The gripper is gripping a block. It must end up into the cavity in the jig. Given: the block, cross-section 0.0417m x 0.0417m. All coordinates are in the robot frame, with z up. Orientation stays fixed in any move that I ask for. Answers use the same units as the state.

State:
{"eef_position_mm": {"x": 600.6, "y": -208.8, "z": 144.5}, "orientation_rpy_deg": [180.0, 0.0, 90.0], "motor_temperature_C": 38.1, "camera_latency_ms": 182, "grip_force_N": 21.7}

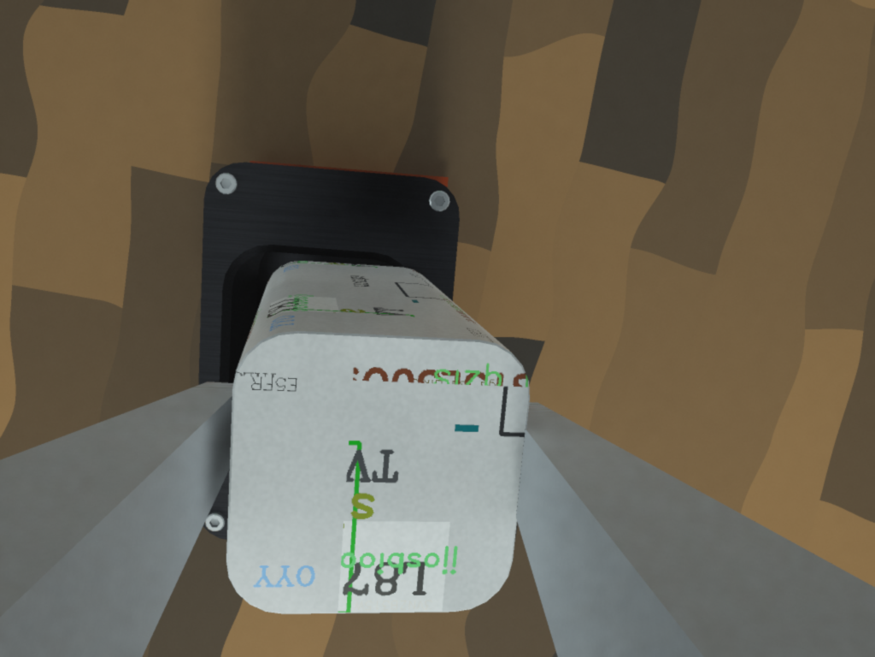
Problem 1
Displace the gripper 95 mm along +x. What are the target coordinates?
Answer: {"x": 695.6, "y": -208.8, "z": 144.5}
